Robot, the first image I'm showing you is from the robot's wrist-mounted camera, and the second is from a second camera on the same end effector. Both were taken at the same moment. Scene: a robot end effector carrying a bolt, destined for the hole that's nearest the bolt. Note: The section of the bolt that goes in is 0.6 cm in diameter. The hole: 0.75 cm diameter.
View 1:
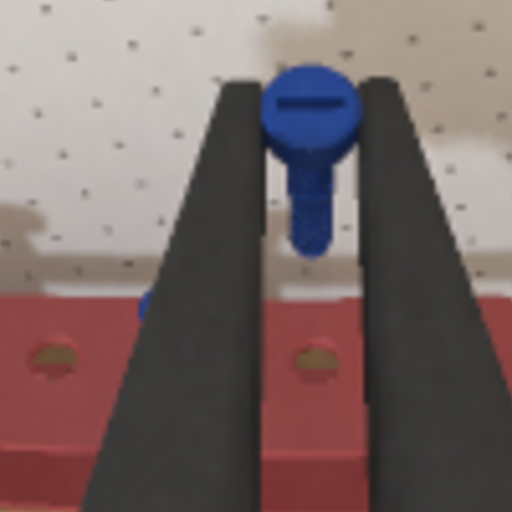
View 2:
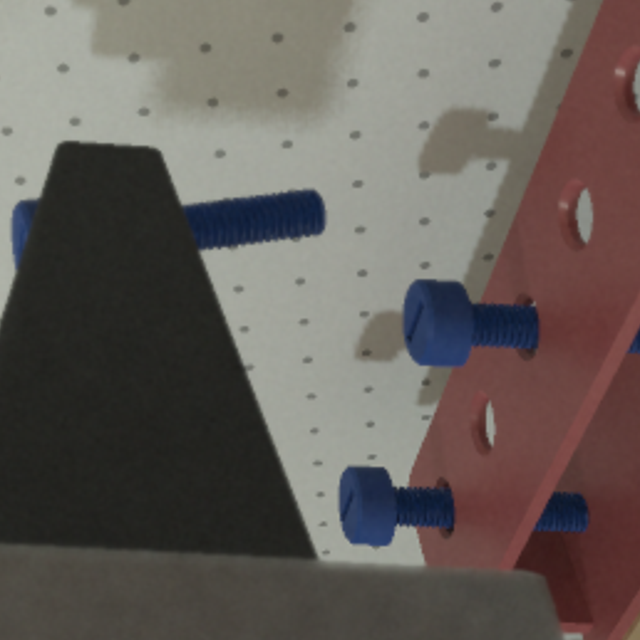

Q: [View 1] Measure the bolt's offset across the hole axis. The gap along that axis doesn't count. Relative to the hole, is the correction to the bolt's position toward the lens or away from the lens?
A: Away from the lens
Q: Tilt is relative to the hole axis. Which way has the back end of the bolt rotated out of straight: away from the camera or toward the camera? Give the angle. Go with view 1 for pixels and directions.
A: Toward the camera, 14°
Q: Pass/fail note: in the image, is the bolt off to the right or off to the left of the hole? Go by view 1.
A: Off to the left
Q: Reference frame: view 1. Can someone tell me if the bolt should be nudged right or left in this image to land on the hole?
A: It should be nudged right.
